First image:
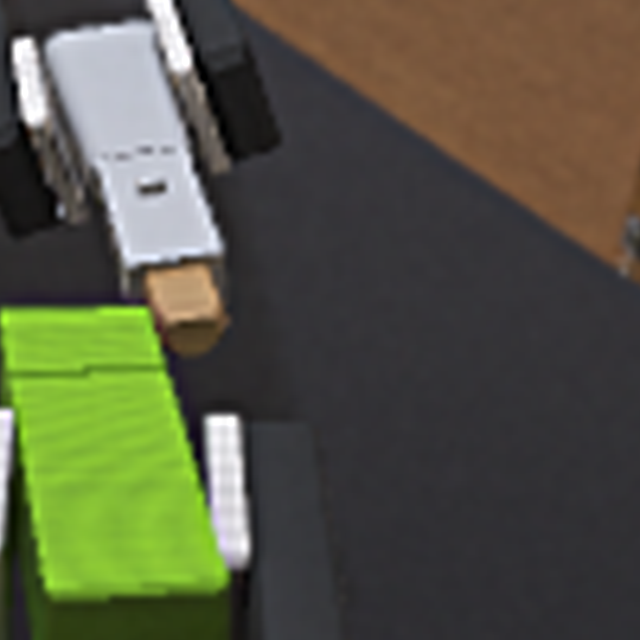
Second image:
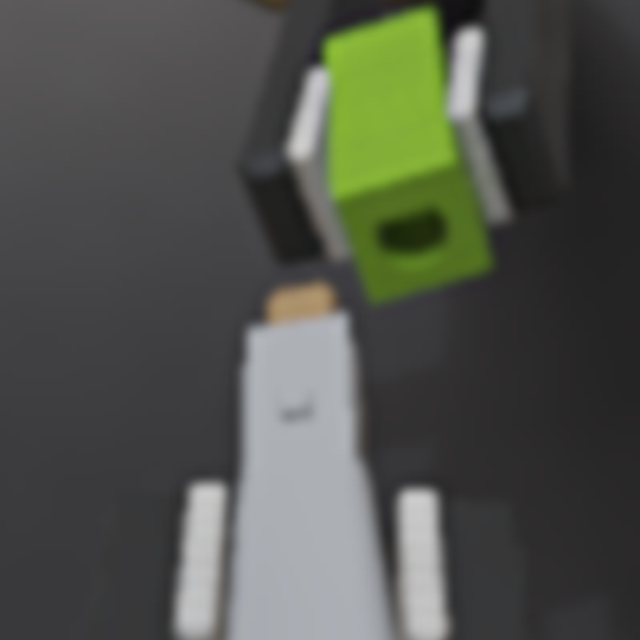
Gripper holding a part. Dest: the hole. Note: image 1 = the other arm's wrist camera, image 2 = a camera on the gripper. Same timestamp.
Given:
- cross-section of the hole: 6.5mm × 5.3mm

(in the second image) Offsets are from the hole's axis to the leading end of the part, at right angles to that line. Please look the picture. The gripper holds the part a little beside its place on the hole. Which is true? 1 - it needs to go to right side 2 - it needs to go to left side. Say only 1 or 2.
1

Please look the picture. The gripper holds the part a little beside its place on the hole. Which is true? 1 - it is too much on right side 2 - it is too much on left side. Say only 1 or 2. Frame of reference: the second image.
2

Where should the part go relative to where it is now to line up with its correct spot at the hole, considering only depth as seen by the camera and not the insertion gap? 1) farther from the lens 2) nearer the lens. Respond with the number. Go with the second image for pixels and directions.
2

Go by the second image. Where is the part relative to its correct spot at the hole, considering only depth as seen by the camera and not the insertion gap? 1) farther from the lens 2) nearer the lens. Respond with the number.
1

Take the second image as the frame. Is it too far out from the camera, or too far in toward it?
Too far out from the camera, 2.8 mm.
